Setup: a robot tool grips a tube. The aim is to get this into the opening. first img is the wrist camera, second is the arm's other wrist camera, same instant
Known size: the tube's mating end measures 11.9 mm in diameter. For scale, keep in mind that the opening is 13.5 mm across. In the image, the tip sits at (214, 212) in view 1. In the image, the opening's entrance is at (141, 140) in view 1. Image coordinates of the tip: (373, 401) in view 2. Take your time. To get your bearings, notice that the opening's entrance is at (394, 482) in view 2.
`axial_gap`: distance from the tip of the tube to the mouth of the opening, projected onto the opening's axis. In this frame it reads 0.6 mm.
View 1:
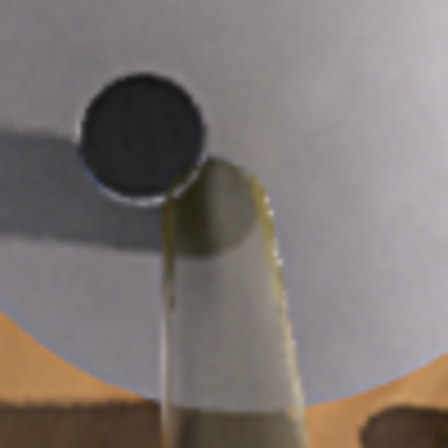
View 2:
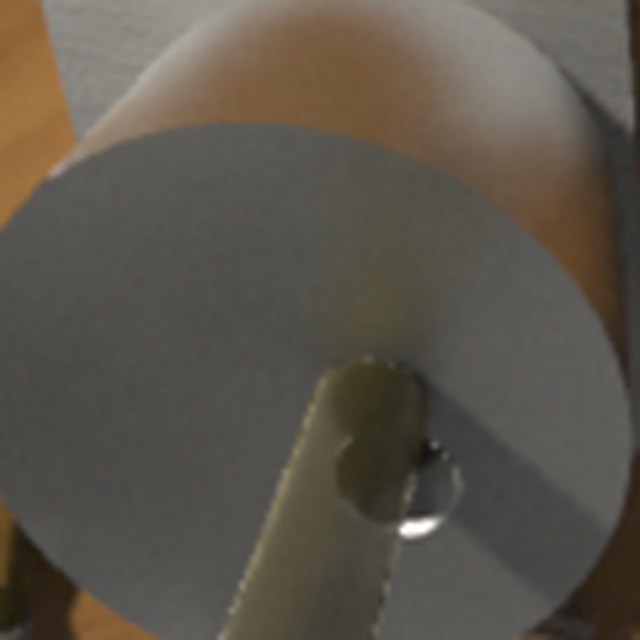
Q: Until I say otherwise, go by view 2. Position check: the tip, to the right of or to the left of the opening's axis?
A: left
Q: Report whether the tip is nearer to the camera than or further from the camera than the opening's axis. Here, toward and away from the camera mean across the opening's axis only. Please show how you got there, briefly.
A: View 2: tip at (373, 401), opening at (394, 482)
View 1: tip at (214, 212), opening at (141, 140)
Let g be the gap along the axis, d the offset away from view 2's camera, and s the offset to the right in view 2
s ≈ -4.4 mm
In view 2 it looks -7.6 mm out along the axis: 0.64 g + 0.77 d + 0.02 s = -7.6
In view 1 it looks 7.3 mm out along the axis: 0.33 g - 0.86 d + 0.39 s = 7.3
Solving: g = 0.6 mm, d = -10.3 mm
So: nearer
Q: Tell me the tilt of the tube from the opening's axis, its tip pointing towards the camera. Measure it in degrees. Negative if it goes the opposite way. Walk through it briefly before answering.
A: If it were straight, the tube would be seen about 37° from end-on
It's seen about 37° from end-on
Its back end leans 37 - 37 = 0°
So: 0
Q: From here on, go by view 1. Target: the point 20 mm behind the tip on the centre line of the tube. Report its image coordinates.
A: (221, 291)
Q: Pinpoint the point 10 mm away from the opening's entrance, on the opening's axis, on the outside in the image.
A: (140, 174)
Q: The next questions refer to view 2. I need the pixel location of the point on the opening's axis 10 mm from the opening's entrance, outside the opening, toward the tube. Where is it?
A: (378, 543)
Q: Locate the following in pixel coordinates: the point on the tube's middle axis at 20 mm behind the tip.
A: (334, 528)
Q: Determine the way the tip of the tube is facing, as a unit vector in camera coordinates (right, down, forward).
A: [0.30, -0.40, 0.87]
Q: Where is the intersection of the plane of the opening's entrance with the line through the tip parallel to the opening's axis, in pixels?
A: (373, 398)
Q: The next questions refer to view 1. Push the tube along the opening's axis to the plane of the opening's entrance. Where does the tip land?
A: (214, 210)
